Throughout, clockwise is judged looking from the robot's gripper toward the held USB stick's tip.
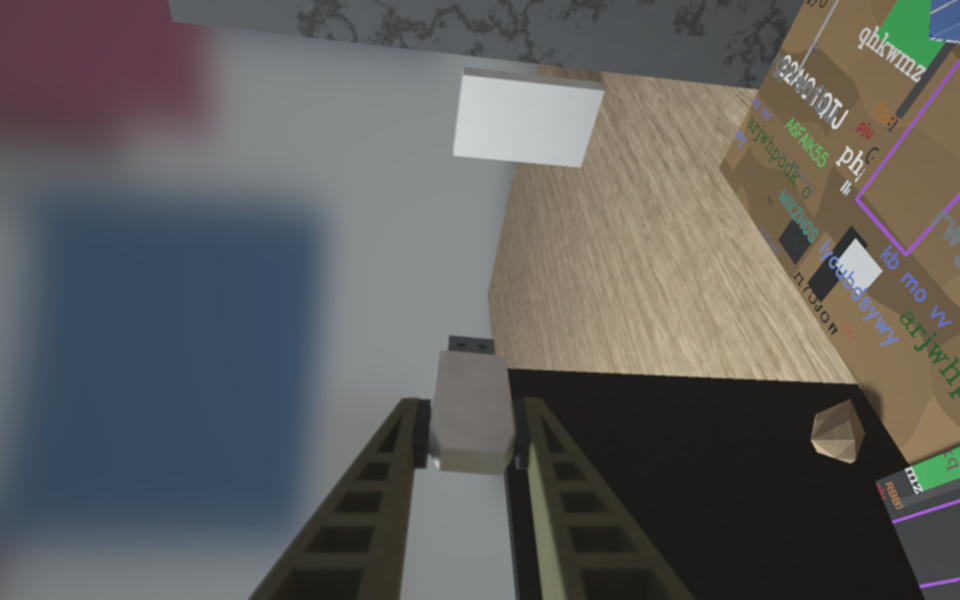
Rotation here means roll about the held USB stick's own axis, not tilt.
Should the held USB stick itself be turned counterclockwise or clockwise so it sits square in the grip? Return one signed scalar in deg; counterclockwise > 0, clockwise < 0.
6
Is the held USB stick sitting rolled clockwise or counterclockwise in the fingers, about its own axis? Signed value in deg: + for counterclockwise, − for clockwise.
-6
